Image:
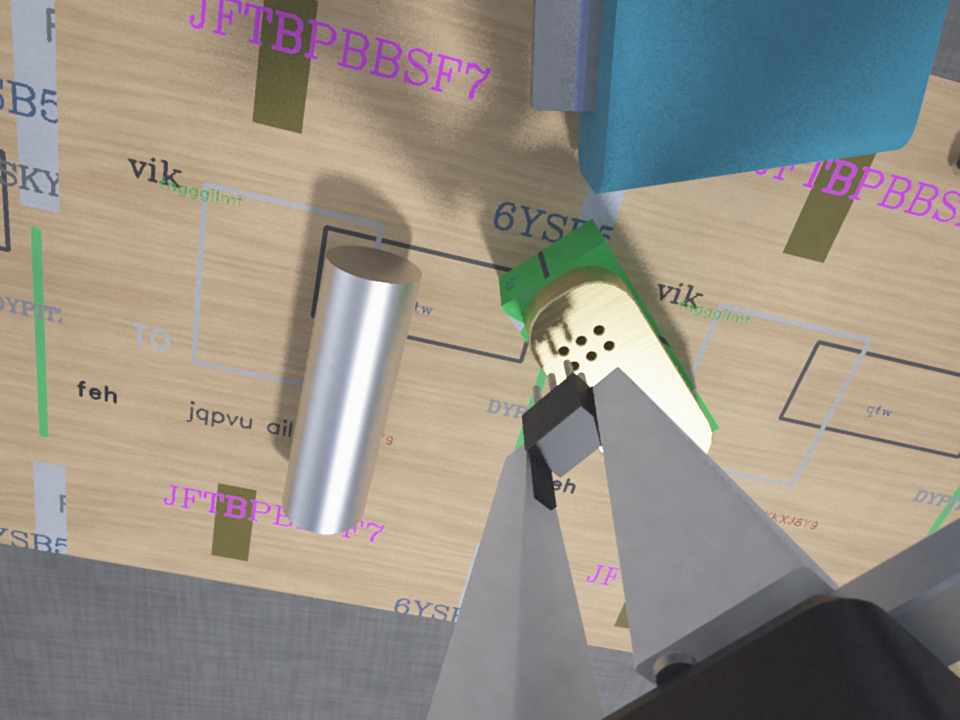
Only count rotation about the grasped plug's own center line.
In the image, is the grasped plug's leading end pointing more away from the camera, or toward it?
Away
